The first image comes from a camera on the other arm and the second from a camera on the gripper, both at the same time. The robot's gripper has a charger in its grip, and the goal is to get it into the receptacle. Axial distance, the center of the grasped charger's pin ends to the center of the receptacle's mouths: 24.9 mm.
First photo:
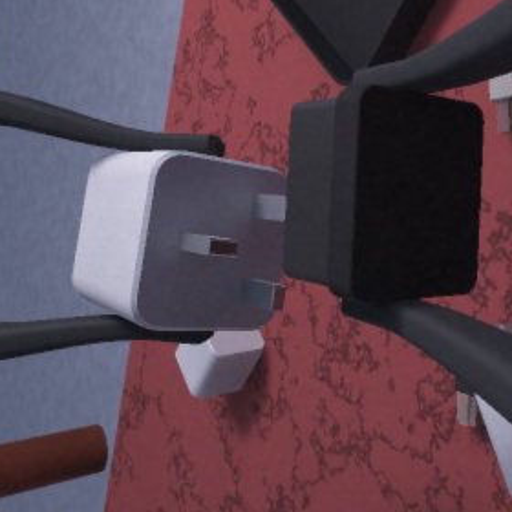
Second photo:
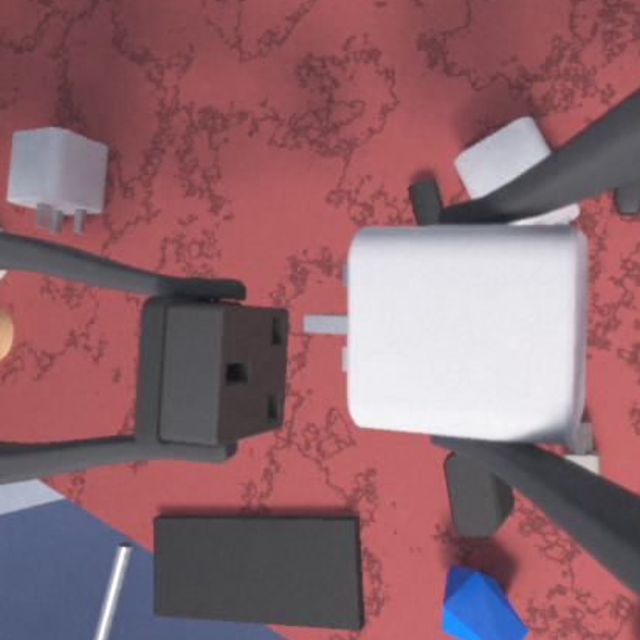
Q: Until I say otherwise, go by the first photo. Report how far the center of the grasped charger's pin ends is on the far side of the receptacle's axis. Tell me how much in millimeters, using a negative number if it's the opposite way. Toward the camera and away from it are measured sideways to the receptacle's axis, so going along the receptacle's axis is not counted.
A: -6.2
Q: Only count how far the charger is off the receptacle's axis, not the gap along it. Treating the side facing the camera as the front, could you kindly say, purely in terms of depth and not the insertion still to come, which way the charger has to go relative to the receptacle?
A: Toward the back
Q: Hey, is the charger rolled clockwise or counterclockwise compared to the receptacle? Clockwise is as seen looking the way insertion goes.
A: Counterclockwise
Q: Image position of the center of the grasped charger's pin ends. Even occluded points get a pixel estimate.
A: (251, 250)
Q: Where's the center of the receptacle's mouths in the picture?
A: (344, 192)
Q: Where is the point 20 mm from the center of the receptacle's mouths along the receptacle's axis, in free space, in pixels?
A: (293, 189)
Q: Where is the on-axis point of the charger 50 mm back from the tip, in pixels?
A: (164, 234)
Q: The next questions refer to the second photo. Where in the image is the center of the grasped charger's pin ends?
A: (326, 319)
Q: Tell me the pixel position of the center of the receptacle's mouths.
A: (256, 371)
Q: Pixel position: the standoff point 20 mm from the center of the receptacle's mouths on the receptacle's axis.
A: (321, 375)
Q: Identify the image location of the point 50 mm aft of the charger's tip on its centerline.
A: (524, 327)
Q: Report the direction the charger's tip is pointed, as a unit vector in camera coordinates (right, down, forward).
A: [-0.96, -0.02, 0.28]
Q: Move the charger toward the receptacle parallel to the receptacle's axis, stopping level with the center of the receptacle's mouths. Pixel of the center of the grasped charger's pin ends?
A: (241, 316)
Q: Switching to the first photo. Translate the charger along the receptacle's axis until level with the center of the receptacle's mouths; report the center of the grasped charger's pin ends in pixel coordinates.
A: (312, 262)
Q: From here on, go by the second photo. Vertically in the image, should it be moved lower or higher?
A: Lower
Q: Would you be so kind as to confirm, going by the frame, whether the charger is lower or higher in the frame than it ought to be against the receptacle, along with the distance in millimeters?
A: Higher, 14.4 mm
